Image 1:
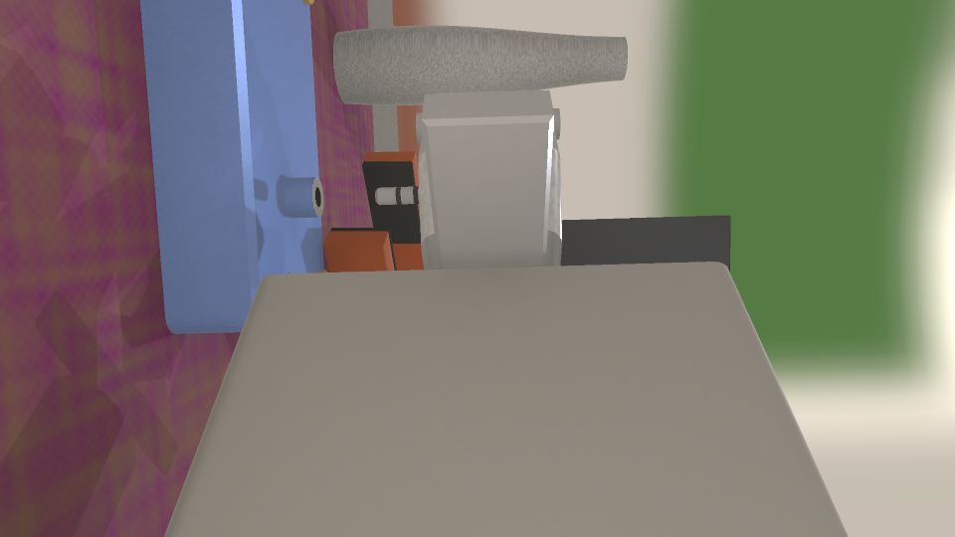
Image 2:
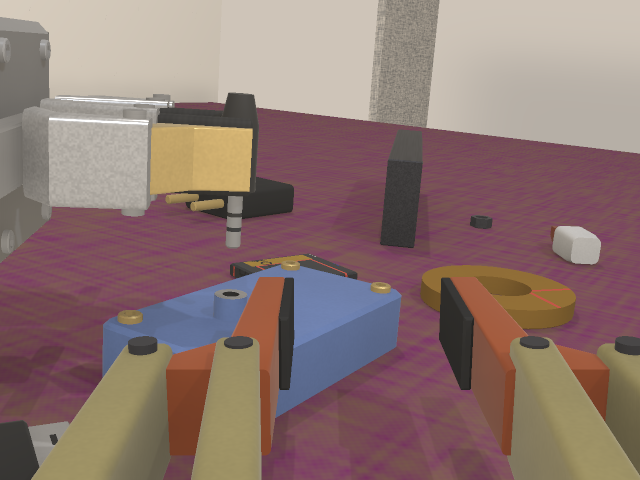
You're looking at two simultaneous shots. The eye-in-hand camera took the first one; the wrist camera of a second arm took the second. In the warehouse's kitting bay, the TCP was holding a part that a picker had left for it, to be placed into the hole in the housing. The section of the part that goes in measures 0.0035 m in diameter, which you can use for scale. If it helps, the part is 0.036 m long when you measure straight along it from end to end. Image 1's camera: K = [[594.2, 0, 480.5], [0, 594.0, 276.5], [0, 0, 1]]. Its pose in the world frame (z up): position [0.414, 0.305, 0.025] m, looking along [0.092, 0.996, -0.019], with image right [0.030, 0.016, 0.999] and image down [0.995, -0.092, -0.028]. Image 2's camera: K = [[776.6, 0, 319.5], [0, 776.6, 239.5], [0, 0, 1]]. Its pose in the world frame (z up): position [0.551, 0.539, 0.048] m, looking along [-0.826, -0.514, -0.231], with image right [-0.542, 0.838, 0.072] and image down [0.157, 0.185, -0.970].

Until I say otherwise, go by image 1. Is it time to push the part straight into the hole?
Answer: Yes. It's lined up and straight, so push it straight in.
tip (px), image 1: [376, 196]
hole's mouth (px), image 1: [318, 197]
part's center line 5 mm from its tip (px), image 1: [400, 195]
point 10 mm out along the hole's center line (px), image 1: [367, 195]
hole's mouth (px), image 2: [230, 294]
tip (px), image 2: [232, 247]
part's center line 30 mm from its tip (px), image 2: [239, 122]
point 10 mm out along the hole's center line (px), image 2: [232, 254]
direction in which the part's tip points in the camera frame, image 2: [-0.08, 0.97, 0.23]
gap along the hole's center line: 11.9 mm
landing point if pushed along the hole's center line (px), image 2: [230, 294]
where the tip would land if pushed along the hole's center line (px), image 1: [318, 198]
